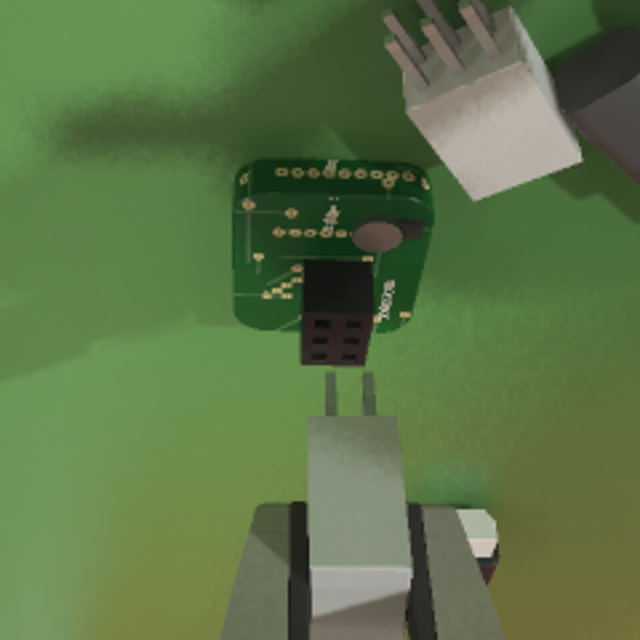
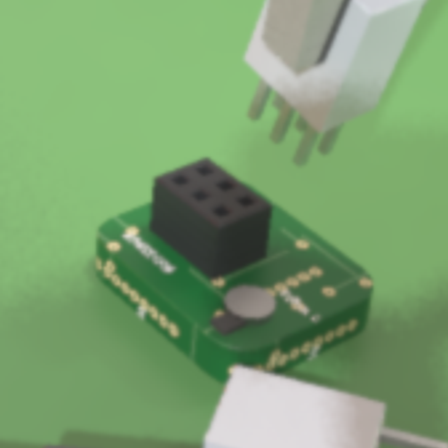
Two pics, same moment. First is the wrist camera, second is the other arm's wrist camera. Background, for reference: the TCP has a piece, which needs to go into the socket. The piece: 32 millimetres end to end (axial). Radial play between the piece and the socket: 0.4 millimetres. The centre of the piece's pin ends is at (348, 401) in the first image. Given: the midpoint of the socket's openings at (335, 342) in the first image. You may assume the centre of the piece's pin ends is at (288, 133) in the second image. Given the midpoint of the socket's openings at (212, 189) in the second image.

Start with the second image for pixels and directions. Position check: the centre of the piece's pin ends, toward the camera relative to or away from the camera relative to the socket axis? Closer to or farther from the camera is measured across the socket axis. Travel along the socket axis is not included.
Toward
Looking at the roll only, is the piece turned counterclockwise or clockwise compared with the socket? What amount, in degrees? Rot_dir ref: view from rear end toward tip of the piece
Counterclockwise, 3°
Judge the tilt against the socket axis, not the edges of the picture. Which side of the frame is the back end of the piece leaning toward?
Right
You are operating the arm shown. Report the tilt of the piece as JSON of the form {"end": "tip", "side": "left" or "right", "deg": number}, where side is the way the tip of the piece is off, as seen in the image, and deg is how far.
{"end": "tip", "side": "left", "deg": 11}
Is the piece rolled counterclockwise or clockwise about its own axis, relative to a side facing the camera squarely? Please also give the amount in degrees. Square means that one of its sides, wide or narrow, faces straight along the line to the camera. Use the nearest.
Clockwise, 32°
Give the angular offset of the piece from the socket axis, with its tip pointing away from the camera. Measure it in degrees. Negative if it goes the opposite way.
10
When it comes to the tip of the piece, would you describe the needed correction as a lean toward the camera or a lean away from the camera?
Toward
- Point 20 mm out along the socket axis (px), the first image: (339, 456)
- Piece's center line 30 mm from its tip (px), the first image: (357, 597)
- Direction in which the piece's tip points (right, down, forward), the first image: [0.03, -0.59, 0.81]
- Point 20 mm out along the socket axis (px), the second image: (224, 80)
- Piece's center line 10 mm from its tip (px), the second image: (309, 84)
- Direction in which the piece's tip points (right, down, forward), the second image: [-0.24, 0.70, 0.68]
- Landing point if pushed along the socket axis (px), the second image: (274, 237)
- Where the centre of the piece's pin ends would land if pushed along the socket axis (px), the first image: (344, 290)
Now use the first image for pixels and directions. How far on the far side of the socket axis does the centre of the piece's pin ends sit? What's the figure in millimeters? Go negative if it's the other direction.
-15
